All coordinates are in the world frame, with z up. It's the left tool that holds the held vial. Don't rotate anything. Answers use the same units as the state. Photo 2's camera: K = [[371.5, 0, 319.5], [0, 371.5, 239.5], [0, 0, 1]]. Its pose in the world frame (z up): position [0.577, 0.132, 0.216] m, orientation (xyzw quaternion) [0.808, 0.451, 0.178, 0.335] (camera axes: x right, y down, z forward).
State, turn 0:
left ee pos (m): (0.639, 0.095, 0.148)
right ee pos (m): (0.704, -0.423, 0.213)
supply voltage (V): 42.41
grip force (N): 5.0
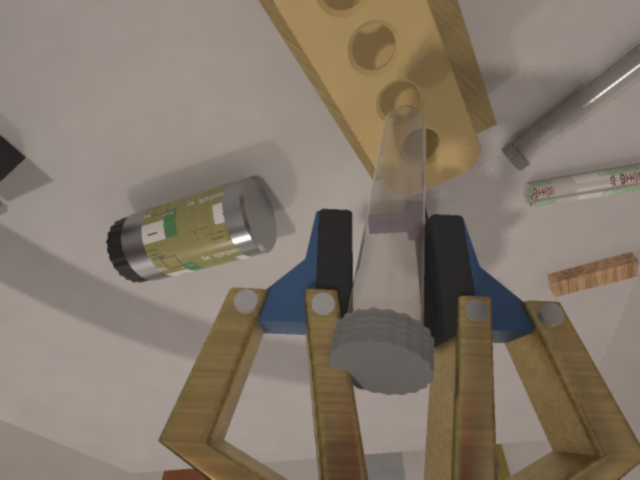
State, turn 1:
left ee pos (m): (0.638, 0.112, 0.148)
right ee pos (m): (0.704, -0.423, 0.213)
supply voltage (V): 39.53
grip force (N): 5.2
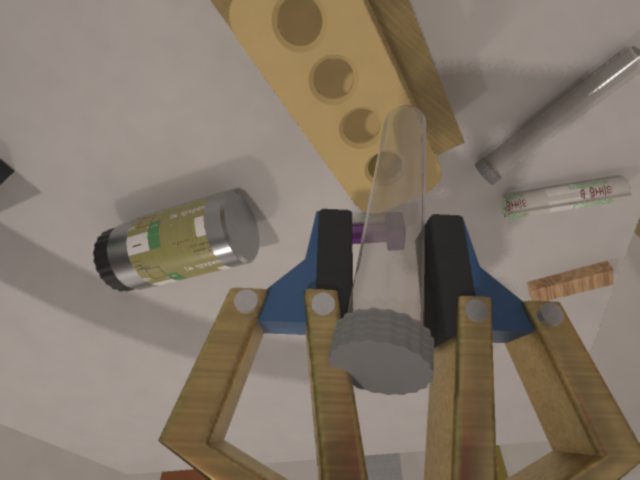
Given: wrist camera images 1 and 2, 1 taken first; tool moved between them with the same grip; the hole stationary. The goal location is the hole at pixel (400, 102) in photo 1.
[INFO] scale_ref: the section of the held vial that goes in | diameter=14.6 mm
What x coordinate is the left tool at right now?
0.638
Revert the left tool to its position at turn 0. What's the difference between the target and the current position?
(0.001, -0.017, 0.000)
